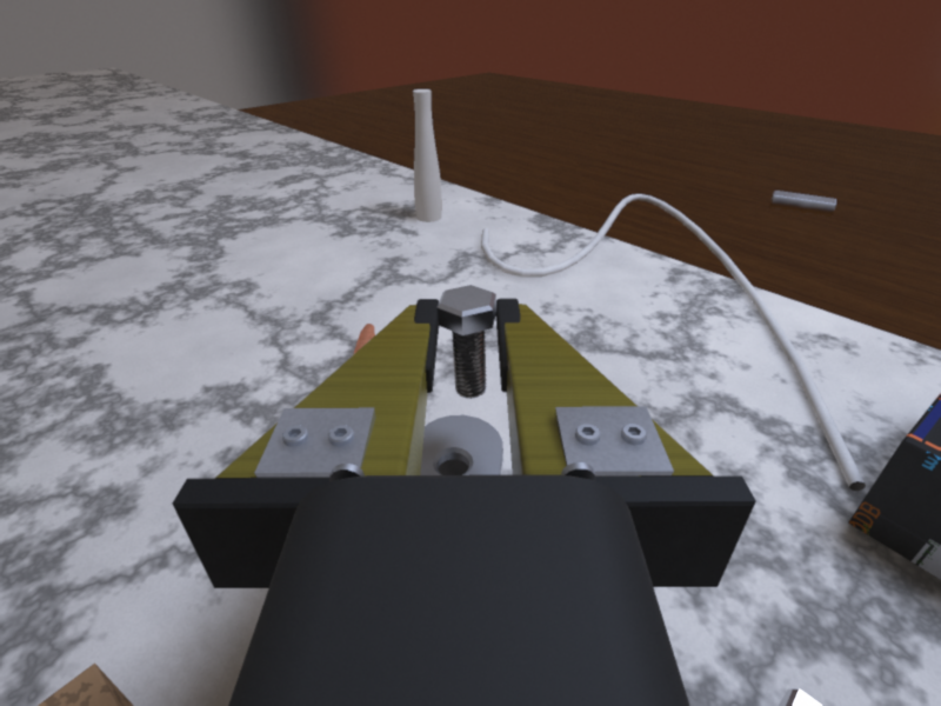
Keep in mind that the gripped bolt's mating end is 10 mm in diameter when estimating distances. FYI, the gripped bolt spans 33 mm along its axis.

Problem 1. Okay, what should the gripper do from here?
Move the gripped bolt 6.3 mm left and 9.9 mm toward the camera. Then push it straight in.
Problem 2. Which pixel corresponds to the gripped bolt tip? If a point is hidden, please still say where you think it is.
(470, 389)
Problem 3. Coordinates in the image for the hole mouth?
(453, 462)
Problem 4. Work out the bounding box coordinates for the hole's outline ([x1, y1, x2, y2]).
[436, 449, 469, 474]
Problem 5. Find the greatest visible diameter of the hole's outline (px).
33 px
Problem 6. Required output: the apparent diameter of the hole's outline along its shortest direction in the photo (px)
25 px
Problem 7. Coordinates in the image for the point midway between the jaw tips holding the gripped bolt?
(467, 309)
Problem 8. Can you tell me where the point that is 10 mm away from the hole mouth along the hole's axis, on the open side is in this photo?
(452, 440)
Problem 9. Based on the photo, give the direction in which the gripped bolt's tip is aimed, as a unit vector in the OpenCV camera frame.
[0.03, 0.83, 0.56]
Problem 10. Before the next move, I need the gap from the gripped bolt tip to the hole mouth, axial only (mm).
22.2 mm
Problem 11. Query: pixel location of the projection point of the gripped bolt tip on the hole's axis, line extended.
(450, 411)
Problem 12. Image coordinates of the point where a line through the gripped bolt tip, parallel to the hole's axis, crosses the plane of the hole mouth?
(471, 439)
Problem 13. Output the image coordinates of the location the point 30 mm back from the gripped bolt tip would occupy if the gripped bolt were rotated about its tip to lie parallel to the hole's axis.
(469, 307)
